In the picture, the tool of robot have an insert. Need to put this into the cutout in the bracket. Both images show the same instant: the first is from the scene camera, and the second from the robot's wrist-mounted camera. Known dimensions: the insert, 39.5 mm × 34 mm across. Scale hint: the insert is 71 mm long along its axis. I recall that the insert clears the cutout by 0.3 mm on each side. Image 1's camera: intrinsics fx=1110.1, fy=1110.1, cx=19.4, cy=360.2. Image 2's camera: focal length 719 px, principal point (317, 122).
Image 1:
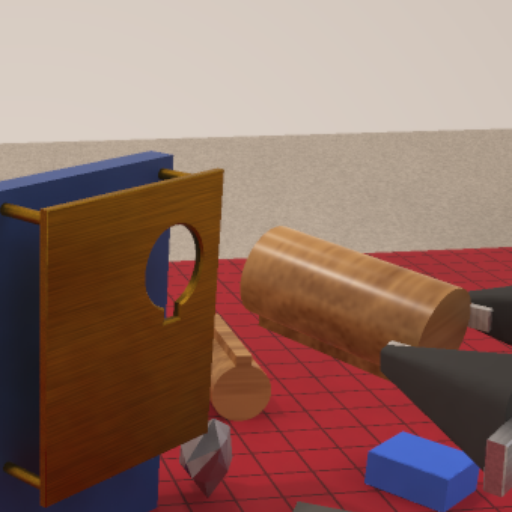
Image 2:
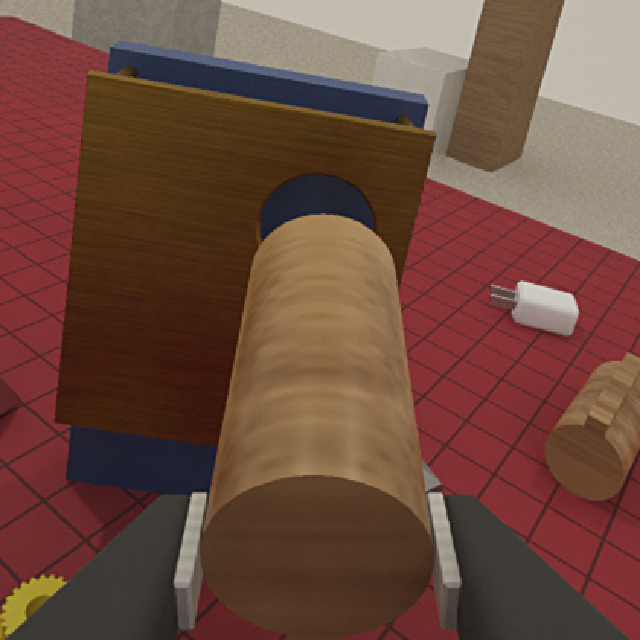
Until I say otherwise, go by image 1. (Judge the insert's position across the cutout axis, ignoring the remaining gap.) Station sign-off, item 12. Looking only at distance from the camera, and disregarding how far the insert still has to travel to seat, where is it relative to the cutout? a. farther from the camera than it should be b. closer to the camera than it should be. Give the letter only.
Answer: b
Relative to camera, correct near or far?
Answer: Far
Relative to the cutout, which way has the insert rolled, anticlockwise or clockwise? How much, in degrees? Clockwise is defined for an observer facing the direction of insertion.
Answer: Anticlockwise, 10 degrees
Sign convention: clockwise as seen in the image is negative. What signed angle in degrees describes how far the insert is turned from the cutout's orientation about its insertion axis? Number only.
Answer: 10
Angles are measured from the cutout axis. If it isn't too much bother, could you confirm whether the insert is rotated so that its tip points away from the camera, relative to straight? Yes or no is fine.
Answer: No
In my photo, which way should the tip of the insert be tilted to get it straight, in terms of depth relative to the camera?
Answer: Away from the camera
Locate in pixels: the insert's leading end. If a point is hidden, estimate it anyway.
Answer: (268, 269)
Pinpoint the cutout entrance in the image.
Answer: (175, 267)
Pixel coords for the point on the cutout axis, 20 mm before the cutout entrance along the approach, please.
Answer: (214, 278)
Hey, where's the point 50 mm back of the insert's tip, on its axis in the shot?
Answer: (386, 315)
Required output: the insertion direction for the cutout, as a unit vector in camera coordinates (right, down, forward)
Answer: [-0.68, -0.27, 0.69]
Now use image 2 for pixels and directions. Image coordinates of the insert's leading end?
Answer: (323, 277)
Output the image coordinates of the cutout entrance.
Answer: (316, 230)
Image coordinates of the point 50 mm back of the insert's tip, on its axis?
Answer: (319, 445)
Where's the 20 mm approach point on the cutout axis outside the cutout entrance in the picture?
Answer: (316, 261)
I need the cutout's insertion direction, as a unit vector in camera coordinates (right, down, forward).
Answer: [0.00, -0.28, 0.96]
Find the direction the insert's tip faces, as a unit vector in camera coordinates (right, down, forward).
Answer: [0.02, -0.38, 0.92]
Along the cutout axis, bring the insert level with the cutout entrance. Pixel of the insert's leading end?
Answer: (322, 203)
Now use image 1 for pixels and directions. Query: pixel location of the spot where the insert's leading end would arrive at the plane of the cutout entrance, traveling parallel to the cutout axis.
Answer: (176, 246)
